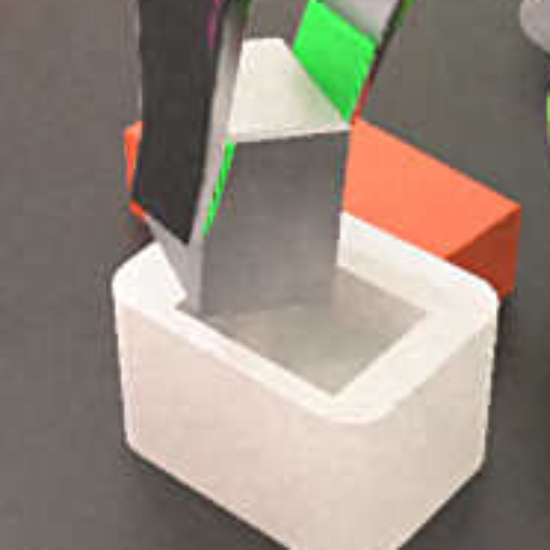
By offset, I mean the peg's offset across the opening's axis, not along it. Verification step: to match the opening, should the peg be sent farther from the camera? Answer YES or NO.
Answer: NO

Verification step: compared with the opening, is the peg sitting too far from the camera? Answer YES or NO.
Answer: YES

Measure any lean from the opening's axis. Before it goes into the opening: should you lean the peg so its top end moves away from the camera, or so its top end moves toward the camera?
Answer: toward

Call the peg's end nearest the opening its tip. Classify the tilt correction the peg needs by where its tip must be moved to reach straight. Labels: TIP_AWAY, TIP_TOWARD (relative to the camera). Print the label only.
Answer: TIP_AWAY

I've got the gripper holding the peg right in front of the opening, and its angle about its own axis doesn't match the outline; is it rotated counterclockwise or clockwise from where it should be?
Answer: It's rotated 31° clockwise from where it should be.

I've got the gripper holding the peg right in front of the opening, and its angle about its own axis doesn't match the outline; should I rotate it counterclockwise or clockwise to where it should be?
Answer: Rotate it 31° counterclockwise.

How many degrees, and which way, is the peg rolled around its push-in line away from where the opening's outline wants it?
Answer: 31° clockwise.

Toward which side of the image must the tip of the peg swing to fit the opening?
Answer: Right

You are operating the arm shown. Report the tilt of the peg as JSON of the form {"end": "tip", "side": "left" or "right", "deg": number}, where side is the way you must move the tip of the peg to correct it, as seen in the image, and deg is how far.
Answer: {"end": "tip", "side": "right", "deg": 5}

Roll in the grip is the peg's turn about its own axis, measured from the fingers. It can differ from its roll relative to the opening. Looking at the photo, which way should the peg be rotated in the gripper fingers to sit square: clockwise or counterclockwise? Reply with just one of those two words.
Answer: counterclockwise

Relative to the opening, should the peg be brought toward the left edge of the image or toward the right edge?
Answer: It should be brought toward the right edge.

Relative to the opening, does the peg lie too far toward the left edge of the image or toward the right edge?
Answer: It lies too far toward the left edge.

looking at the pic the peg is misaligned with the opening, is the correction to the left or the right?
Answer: to the right
